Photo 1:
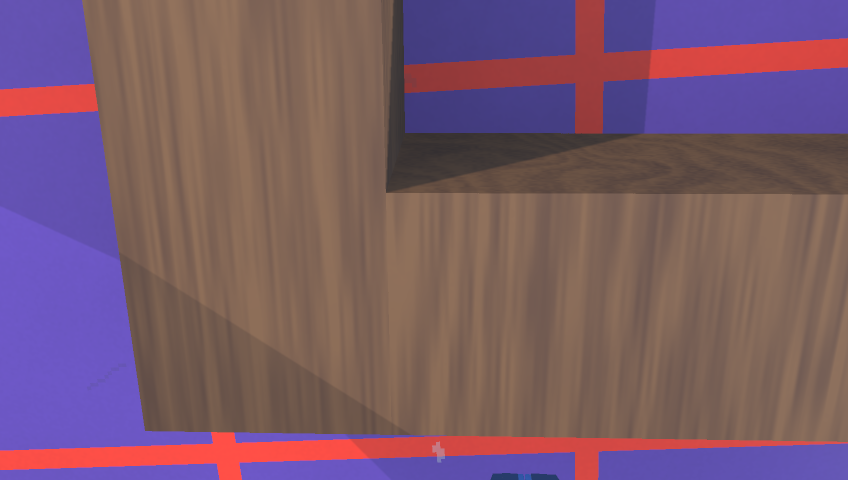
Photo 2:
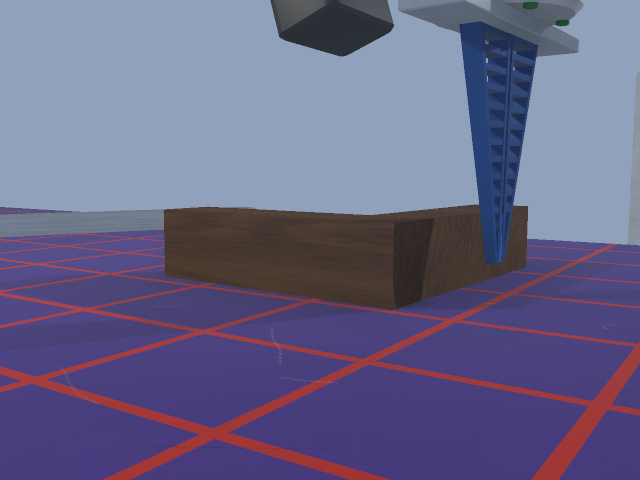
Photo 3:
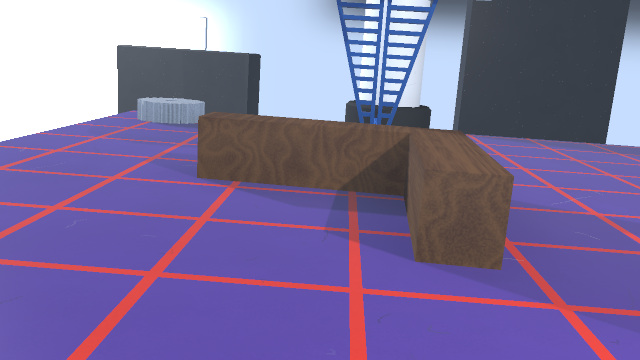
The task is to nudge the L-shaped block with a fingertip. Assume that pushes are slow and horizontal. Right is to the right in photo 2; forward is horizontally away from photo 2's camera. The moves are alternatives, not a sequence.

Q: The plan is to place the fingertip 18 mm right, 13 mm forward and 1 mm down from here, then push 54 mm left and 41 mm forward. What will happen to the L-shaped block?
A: It slides, and turns counterclockwise by about 10° (seen from above).

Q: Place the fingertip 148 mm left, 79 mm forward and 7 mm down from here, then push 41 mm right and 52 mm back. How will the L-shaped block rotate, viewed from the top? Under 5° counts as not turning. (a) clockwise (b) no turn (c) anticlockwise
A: c

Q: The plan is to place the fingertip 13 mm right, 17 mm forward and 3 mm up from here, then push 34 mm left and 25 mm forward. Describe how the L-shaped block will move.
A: It slides, and turns counterclockwise by about 5° (seen from above).

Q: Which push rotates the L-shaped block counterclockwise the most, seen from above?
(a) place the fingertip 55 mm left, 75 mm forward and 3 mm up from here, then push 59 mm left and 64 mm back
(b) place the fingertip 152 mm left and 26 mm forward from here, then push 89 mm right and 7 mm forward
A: (a)

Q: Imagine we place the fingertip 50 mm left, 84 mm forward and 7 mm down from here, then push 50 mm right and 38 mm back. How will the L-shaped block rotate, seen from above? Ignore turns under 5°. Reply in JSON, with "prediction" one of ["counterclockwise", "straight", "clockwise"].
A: {"prediction": "clockwise"}

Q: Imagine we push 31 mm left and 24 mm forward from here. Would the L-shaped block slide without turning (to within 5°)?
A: Yes

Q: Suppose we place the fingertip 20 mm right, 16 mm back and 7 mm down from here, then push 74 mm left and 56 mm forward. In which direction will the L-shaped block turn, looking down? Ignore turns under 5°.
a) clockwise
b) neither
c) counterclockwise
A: b

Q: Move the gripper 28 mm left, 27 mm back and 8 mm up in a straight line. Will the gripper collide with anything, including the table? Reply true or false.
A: false

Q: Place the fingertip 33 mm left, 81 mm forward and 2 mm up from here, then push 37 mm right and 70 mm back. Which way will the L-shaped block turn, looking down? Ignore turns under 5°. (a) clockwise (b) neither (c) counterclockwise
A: a

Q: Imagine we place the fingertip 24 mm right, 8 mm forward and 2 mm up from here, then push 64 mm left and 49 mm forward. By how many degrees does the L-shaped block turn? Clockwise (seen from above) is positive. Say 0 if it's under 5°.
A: -15

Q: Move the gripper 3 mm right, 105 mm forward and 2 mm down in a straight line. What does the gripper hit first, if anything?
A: The L-shaped block

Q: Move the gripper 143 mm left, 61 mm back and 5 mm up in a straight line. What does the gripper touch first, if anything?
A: The L-shaped block
